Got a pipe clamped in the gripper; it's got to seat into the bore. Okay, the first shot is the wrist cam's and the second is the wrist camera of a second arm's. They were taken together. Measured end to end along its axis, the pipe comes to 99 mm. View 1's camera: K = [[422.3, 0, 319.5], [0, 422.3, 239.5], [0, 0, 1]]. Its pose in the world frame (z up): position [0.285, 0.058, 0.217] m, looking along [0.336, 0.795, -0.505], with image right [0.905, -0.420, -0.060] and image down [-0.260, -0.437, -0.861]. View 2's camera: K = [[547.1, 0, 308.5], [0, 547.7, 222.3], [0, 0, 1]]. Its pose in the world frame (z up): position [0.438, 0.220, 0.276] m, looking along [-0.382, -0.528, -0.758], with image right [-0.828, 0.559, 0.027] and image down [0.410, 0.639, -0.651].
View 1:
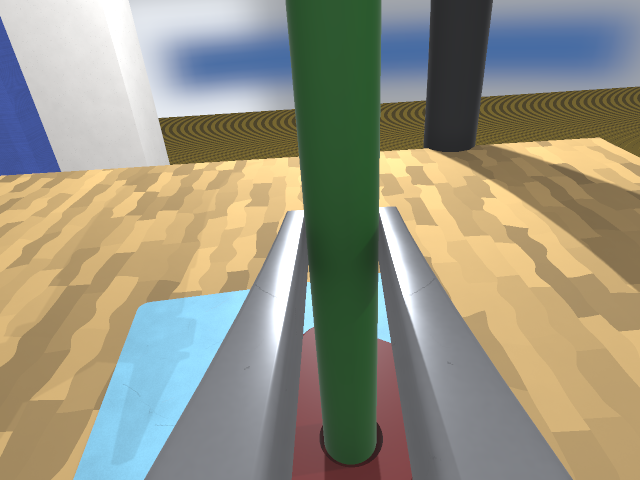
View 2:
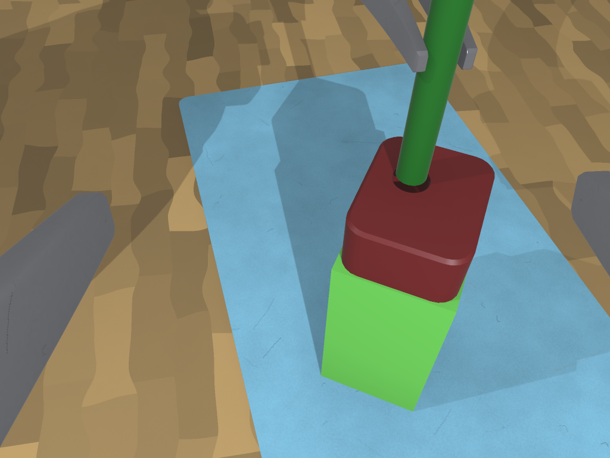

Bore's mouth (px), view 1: (350, 436)
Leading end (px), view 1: (350, 439)
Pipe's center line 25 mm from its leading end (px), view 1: (347, 365)
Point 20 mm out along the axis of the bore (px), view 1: (348, 379)
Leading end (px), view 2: (411, 174)
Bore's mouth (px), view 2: (411, 178)
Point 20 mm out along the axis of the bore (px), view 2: (420, 140)
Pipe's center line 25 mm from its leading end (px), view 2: (422, 125)
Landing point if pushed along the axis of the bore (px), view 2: (410, 176)
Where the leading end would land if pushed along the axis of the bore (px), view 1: (350, 442)

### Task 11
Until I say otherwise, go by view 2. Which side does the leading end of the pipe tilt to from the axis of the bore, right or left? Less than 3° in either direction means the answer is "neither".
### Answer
neither

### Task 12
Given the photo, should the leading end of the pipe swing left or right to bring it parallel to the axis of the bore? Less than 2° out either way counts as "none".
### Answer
none

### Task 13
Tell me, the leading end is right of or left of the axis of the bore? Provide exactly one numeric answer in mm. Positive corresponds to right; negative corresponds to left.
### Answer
0

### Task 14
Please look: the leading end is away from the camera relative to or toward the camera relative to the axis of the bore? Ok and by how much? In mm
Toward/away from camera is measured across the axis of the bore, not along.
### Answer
1 mm away

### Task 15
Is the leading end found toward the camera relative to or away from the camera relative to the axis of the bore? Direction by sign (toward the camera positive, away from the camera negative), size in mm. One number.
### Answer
-1
